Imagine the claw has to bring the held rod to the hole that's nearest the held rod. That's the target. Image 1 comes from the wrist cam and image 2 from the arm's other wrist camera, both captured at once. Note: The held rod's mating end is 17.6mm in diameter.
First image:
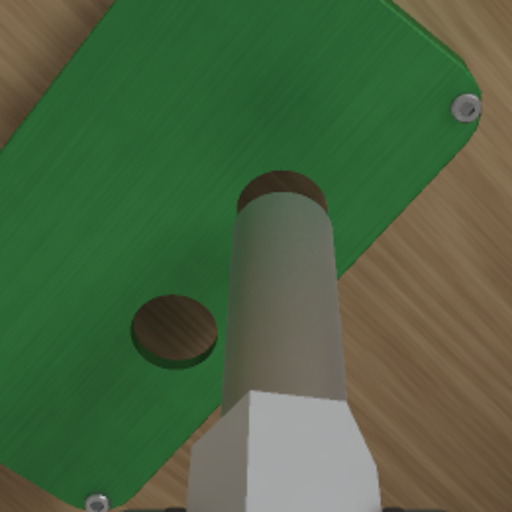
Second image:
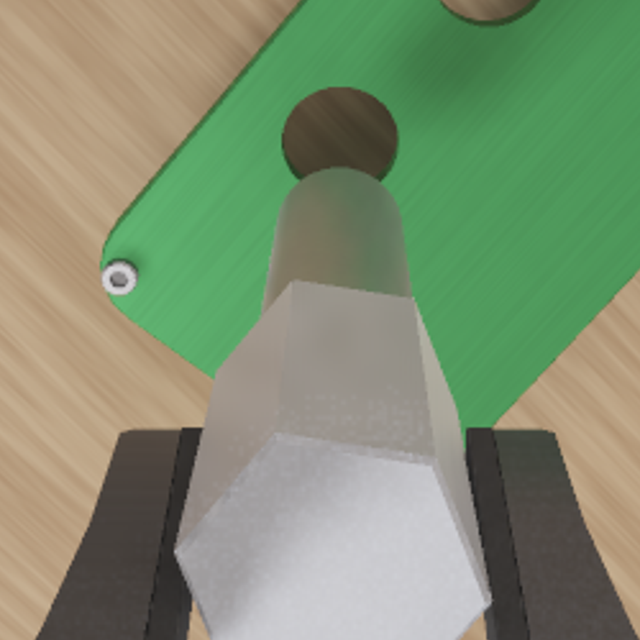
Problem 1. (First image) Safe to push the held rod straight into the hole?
Not yet. Tilt the held rod's tail end 7° to the near side, pivoting on its leading end. Move the held rod 0.51 cm to the far side. Then push it straight in.
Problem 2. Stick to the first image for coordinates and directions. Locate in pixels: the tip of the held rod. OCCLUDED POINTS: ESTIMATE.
[282, 234]
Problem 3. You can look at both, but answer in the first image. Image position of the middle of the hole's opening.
[282, 212]
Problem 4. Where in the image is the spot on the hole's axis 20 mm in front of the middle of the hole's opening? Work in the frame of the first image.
[281, 260]
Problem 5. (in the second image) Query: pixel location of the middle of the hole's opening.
[340, 142]
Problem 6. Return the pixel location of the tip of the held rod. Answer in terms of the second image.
[339, 229]
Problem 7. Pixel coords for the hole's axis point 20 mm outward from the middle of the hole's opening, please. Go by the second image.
[340, 195]
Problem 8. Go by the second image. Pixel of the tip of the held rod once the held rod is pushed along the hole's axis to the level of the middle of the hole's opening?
[339, 173]
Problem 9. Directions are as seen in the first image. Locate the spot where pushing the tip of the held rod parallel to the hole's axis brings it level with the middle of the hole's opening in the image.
[282, 188]
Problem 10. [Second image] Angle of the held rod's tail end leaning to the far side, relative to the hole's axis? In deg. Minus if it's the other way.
-7
